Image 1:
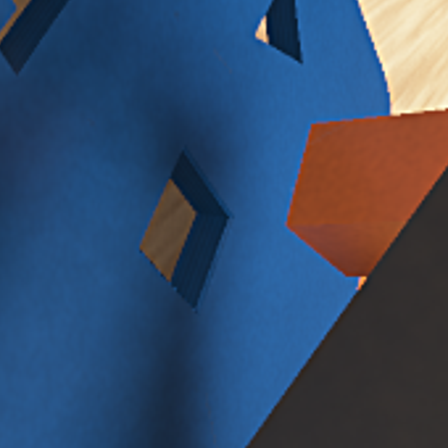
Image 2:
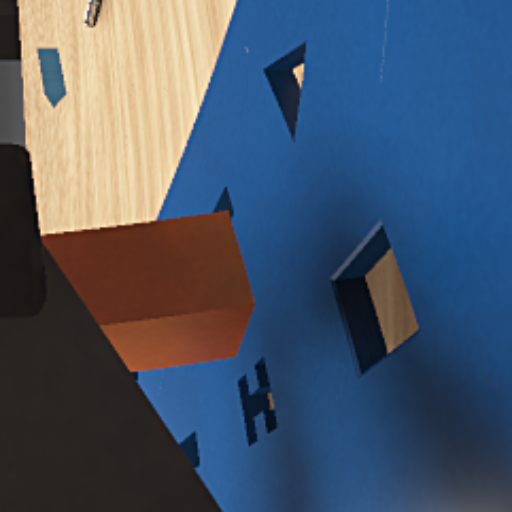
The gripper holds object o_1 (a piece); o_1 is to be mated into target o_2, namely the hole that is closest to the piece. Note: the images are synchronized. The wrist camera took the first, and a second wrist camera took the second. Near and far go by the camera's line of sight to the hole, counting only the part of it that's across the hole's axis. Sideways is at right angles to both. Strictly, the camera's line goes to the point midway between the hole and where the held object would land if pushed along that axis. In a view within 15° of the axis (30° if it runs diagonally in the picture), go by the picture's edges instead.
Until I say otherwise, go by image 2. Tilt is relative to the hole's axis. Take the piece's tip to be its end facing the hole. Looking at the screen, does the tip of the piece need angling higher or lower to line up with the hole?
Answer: Lower
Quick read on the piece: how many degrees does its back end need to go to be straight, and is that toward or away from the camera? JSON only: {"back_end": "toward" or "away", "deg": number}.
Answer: {"back_end": "toward", "deg": 9}
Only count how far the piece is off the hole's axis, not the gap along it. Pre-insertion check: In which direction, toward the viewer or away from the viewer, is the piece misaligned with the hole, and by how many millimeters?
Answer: Away from the viewer, 2.5 mm
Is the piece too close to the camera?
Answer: No.
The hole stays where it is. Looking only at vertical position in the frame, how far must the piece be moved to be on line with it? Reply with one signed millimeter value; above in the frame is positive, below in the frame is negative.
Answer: -2.9 mm
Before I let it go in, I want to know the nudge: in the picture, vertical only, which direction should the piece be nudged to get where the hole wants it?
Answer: Down
